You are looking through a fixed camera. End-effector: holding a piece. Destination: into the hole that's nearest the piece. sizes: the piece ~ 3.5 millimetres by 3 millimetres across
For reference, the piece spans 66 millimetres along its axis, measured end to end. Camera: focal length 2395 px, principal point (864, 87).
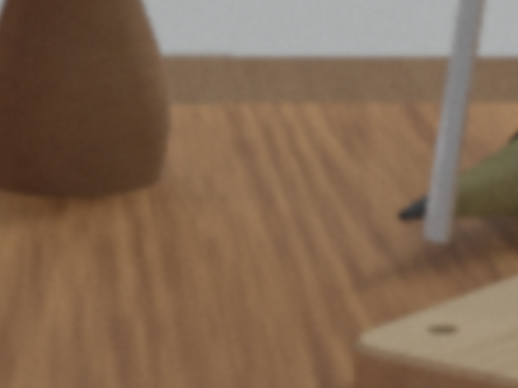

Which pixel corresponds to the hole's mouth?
(442, 329)
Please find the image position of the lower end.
(435, 241)
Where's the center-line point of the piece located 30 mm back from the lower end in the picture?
(470, 14)
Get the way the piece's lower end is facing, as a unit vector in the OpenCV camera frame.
[-0.15, 0.99, 0.00]
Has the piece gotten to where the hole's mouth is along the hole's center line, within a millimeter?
No
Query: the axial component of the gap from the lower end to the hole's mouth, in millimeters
12.1 mm
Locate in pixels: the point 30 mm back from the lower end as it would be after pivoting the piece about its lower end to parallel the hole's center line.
(441, 14)
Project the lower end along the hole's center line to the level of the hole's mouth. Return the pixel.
(433, 330)
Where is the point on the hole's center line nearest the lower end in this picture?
(444, 240)
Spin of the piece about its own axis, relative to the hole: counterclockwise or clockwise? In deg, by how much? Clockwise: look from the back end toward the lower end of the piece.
Can't tell exactly from this view: probably between 42 deg clockwise and 19 deg counterclockwise. A closer look or another angle would help.
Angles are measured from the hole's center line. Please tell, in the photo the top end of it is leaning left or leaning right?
right
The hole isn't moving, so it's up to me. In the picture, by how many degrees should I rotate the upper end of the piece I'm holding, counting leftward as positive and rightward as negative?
7°
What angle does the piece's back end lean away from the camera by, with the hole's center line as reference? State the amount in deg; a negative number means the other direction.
+9
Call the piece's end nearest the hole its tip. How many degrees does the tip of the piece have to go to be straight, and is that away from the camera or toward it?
9°, away from the camera
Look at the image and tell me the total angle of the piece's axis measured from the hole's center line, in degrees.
12 deg
